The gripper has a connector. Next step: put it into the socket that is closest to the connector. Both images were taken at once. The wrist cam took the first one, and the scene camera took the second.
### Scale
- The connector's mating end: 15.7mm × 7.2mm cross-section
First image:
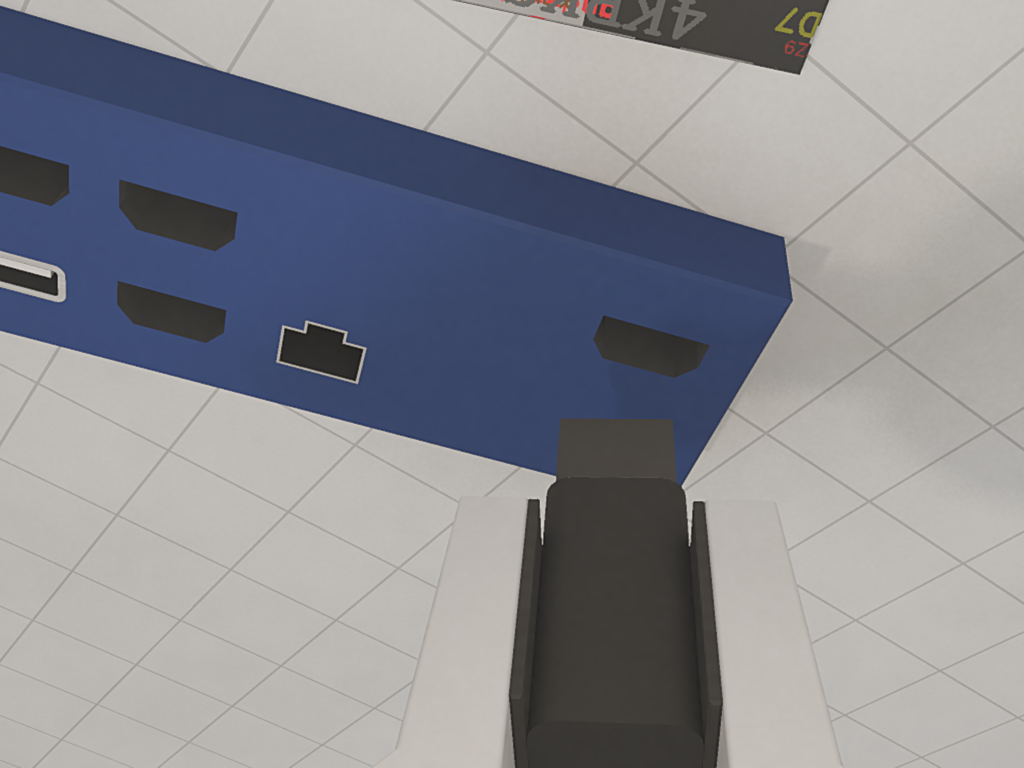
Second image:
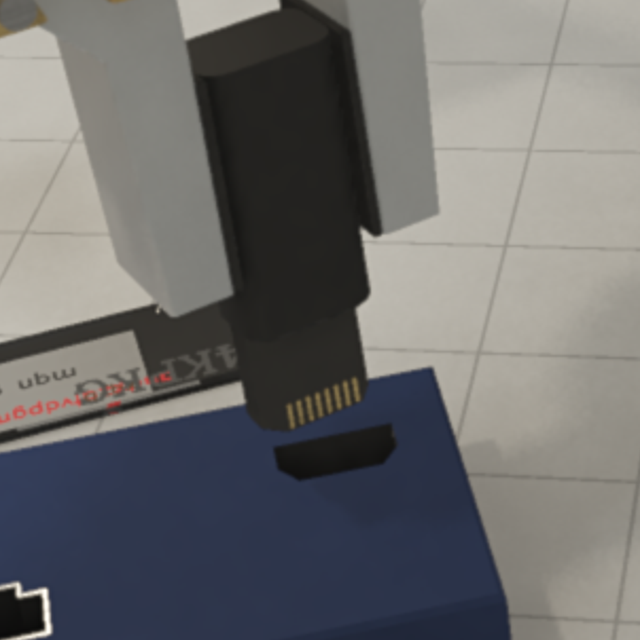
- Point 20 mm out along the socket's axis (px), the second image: [319, 335]
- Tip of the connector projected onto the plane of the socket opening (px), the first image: [618, 372]
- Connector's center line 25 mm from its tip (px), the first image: [615, 566]
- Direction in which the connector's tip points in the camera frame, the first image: [0.08, -0.59, 0.80]
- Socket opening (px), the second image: [337, 453]
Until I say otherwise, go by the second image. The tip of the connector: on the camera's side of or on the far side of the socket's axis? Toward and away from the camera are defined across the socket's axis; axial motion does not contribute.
Camera's side
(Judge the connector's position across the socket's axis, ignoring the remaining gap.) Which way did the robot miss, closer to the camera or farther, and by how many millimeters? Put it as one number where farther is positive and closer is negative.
-6.0 mm
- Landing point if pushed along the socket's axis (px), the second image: [326, 485]
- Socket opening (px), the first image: [647, 349]
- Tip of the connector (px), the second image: [313, 405]
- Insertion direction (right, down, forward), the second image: [0.10, 0.86, 0.50]
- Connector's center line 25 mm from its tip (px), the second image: [283, 237]
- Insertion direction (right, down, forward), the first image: [0.10, -0.68, 0.72]
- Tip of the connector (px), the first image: [616, 437]
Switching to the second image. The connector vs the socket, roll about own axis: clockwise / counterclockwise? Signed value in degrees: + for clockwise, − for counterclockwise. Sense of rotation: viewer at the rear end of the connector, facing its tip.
-19
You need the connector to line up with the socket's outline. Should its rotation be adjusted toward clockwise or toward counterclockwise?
It should be adjusted toward clockwise.
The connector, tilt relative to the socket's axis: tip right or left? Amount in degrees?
1 deg right
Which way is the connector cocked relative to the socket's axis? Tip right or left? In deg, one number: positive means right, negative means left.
1
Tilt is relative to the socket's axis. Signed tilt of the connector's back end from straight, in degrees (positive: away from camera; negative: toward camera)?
+7°
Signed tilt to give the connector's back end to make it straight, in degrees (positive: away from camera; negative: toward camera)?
-7°
